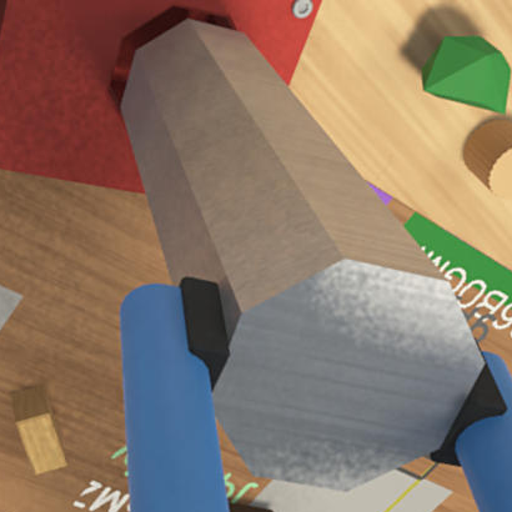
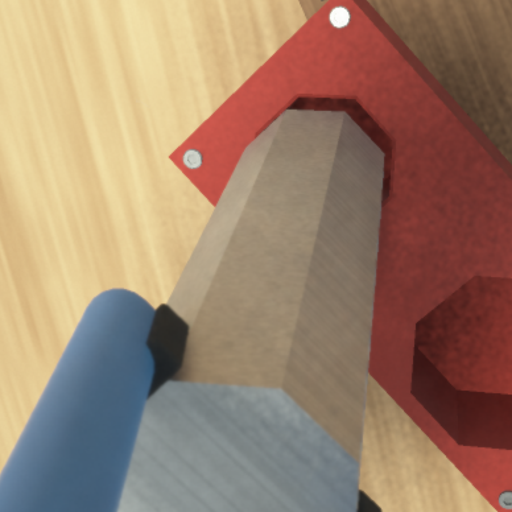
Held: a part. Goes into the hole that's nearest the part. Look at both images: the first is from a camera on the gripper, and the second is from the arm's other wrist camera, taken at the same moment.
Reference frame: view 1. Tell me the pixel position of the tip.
(194, 95)
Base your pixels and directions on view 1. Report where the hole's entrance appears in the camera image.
(179, 79)
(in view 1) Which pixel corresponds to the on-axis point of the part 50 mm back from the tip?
(226, 156)
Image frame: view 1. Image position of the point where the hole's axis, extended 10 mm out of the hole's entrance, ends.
(187, 93)
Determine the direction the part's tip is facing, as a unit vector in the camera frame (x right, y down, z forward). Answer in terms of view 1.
[-0.05, -0.52, 0.85]
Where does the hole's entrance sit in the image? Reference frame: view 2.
(323, 166)
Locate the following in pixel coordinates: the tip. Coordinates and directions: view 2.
(313, 178)
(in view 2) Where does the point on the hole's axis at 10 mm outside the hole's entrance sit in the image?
(319, 171)
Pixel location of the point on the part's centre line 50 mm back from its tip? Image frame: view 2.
(295, 245)
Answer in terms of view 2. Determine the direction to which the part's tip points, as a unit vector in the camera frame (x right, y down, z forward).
[0.14, -0.43, 0.89]
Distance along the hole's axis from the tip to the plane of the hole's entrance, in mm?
15 mm
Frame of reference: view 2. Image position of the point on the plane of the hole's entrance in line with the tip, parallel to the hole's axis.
(319, 169)
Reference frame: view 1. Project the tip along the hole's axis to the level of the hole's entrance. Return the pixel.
(181, 74)
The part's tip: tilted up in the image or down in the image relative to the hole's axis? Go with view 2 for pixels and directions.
up
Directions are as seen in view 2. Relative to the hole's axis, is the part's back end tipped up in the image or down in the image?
down
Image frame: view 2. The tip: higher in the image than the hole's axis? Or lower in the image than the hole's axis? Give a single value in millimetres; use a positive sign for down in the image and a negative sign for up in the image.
1
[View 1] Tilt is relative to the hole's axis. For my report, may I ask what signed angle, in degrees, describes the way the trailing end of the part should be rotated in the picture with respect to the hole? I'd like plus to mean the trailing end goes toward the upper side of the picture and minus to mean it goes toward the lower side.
-6°
